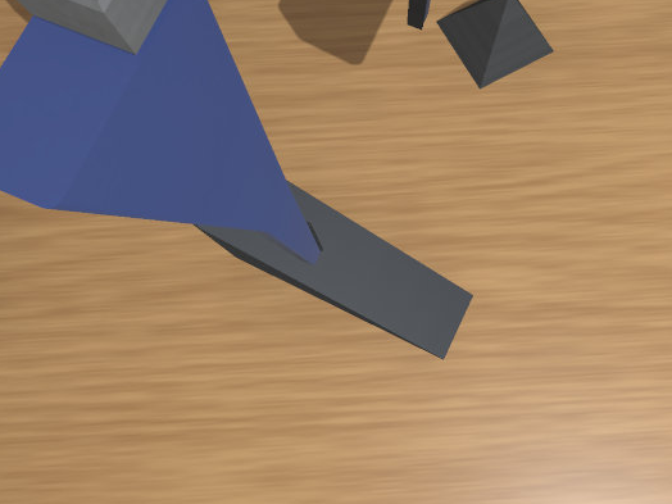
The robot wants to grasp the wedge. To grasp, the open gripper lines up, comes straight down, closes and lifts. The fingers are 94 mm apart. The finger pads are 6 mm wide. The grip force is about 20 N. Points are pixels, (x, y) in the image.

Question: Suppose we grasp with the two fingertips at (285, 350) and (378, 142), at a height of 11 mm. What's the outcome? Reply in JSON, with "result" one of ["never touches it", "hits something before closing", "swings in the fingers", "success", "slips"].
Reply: {"result": "success"}
